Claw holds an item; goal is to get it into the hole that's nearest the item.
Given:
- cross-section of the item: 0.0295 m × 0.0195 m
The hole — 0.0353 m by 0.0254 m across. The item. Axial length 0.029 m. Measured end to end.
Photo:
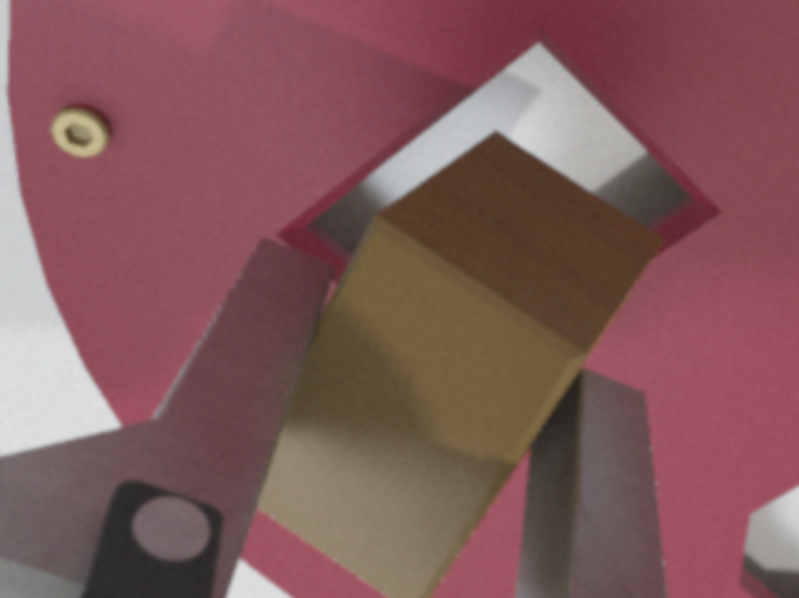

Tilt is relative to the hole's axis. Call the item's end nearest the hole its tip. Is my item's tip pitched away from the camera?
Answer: Yes.

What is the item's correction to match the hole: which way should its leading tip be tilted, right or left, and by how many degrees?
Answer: Left, 16 degrees

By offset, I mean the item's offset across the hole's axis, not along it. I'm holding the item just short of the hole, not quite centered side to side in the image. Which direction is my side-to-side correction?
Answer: Leftward.

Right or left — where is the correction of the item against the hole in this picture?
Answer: Left

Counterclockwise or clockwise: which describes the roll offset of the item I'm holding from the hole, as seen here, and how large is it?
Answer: Counterclockwise, 21°.

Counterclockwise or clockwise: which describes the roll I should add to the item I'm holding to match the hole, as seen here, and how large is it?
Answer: Clockwise, 21°.

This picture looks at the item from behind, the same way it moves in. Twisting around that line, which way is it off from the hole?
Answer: Counterclockwise.
